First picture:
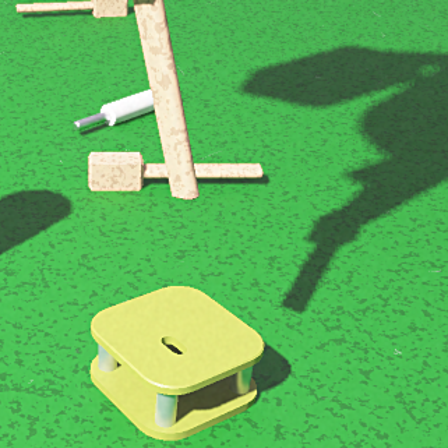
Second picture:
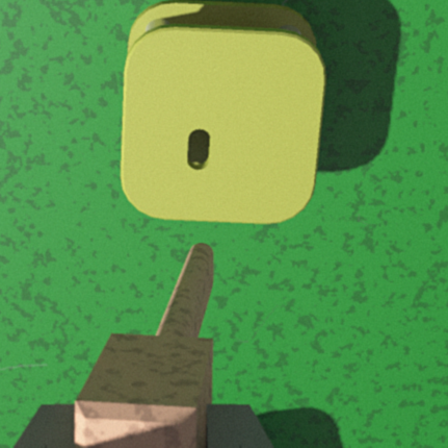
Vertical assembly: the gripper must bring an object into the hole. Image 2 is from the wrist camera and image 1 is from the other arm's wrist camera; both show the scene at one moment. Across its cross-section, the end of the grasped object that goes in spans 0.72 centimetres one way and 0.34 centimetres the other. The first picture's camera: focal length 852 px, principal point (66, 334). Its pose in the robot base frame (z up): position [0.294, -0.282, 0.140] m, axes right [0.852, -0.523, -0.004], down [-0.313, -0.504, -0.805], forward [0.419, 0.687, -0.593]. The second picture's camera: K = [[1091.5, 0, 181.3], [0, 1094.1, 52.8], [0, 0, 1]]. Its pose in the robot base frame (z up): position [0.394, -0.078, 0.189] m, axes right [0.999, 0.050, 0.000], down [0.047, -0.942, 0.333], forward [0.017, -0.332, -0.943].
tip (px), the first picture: (186, 196)
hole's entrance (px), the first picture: (173, 345)
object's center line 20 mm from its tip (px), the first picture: (168, 104)
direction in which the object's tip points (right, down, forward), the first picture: [0.24, 0.86, 0.44]
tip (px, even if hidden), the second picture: (201, 267)
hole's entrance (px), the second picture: (198, 149)
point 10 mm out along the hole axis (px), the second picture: (199, 175)
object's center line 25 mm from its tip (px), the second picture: (182, 325)
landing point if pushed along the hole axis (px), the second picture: (197, 148)
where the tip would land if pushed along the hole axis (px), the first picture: (173, 345)
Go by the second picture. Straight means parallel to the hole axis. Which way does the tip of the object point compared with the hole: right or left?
Right
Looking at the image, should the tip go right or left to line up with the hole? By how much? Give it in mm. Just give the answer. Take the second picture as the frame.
0 mm
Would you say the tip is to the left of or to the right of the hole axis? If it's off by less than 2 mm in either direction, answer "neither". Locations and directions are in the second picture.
neither
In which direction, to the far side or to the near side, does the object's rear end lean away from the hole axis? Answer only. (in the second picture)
near side
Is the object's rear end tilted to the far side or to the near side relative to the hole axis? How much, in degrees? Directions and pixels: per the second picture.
15° to the near side
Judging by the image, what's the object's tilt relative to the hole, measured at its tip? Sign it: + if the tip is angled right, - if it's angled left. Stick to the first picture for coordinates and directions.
15°
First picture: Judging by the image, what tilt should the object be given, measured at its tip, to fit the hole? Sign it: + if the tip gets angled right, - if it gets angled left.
-15°
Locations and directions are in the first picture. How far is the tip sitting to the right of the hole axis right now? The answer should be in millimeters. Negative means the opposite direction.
0
